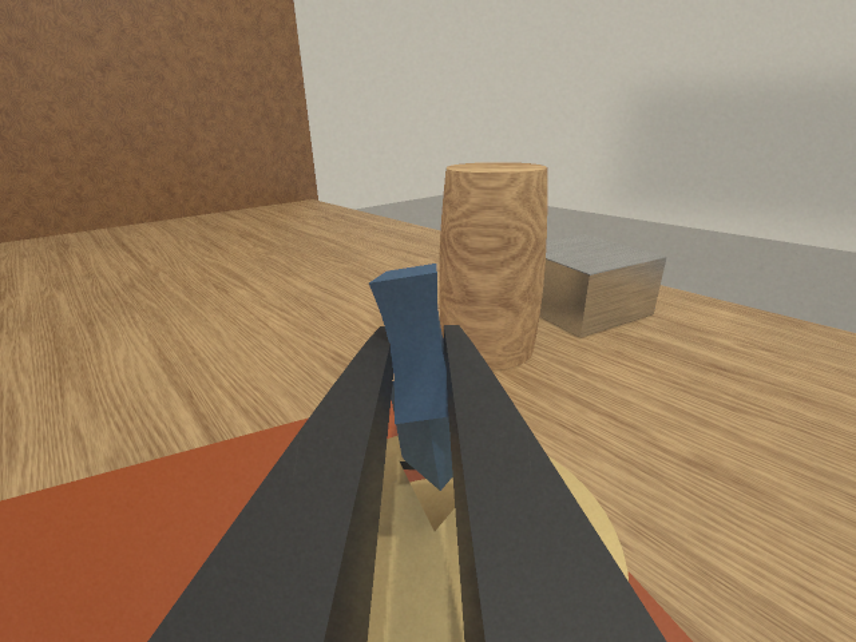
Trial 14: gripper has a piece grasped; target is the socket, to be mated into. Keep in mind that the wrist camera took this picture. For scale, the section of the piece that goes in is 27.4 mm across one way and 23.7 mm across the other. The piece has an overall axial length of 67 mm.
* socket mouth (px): (440, 484)
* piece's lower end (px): (439, 465)
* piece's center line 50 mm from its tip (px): (416, 325)
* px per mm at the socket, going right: 2.9
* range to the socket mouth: 15.8 cm
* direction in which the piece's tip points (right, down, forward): [0.16, 0.97, 0.18]
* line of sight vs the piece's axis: 61°
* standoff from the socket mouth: 6.0 mm
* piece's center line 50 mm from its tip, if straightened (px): (438, 336)
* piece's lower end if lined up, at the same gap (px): (440, 471)
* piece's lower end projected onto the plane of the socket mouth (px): (440, 479)
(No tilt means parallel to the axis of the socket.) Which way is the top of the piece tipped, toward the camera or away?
away
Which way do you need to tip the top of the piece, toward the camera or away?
toward
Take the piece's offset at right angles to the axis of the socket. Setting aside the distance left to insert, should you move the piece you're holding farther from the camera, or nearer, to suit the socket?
Nearer
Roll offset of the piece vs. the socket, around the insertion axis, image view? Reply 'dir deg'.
ccw 8
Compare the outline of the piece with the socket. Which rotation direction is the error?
Counterclockwise
